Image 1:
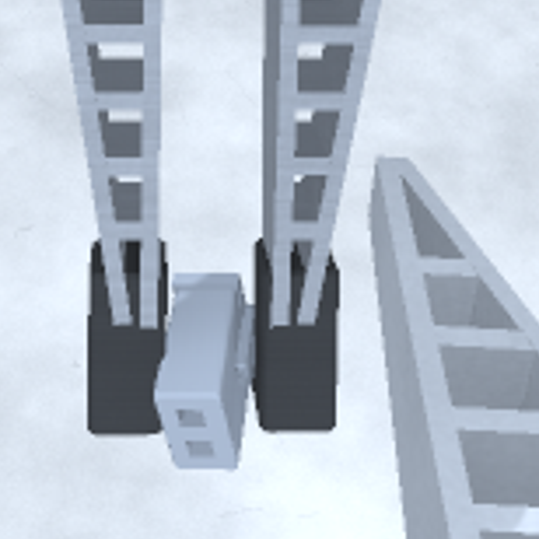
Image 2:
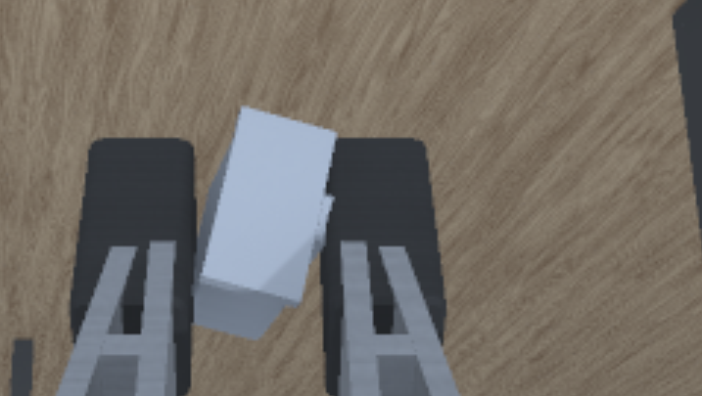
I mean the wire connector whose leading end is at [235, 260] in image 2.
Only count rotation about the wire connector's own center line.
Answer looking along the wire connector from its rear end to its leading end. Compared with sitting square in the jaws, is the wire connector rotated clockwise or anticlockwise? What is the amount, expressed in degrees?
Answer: 12 deg clockwise
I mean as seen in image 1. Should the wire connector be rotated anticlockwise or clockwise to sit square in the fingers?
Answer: clockwise
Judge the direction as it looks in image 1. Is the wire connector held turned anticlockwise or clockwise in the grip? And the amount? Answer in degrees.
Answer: 12 deg anticlockwise
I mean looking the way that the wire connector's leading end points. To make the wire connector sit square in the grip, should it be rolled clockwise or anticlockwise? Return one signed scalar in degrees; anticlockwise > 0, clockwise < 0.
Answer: 12
